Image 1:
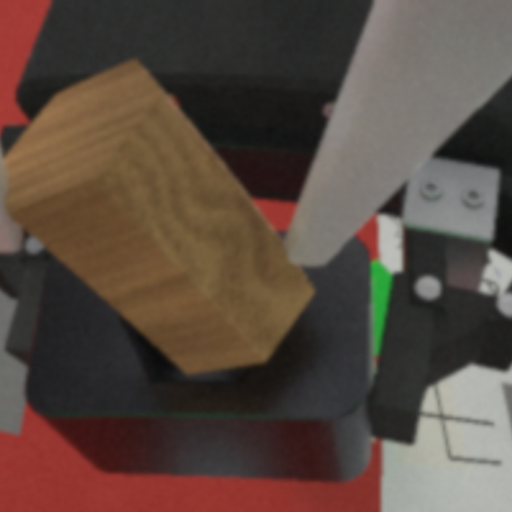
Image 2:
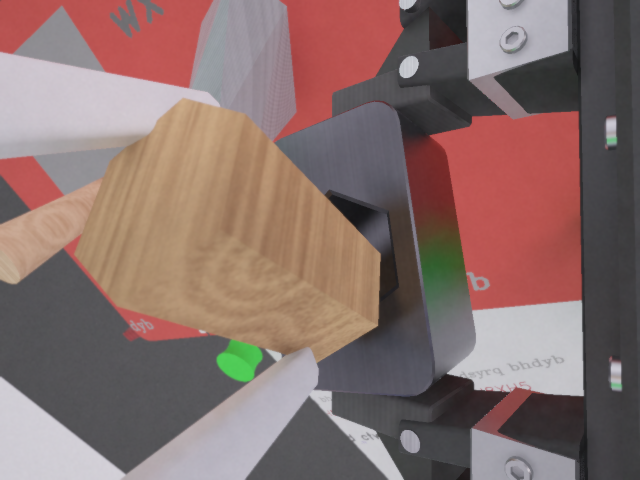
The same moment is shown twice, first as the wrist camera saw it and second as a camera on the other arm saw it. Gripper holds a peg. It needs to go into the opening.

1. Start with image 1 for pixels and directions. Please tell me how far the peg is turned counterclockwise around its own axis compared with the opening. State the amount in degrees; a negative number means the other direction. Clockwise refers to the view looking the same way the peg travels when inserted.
-2
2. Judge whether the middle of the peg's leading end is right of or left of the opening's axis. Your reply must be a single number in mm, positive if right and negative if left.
+5.9
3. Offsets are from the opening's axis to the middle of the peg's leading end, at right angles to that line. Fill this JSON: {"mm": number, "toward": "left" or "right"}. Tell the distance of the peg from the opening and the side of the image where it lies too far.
{"mm": 5.9, "toward": "right"}
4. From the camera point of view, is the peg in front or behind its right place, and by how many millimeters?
In front, 4.2 mm
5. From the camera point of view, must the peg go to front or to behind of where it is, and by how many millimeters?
To behind, 4.2 mm
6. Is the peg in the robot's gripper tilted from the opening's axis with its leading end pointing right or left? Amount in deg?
Right, 15 degrees
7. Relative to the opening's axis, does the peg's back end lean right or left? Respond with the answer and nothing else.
Left
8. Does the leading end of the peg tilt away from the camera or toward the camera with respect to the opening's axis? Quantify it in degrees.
Toward, 15 degrees
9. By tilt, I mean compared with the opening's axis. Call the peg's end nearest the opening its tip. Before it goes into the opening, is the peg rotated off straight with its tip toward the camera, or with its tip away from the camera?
It's rotated with its tip toward the camera.
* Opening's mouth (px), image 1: (202, 314)
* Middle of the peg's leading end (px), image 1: (236, 306)
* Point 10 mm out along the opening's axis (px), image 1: (189, 285)
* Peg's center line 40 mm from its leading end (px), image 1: (89, 148)
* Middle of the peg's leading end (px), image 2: (322, 291)
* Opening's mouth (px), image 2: (337, 257)
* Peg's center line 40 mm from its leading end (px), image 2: (177, 202)
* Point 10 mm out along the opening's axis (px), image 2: (311, 257)
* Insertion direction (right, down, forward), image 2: [0.57, 0.05, 0.82]
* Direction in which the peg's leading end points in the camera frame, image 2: [0.48, 0.39, 0.79]
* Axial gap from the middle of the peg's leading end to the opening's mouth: 5.1 mm
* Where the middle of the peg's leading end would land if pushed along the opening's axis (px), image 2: (335, 290)
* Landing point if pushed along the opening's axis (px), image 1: (241, 320)
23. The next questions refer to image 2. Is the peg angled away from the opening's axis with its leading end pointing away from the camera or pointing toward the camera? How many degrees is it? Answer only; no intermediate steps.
Away, 6 degrees
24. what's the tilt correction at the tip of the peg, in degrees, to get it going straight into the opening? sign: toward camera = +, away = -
+6°
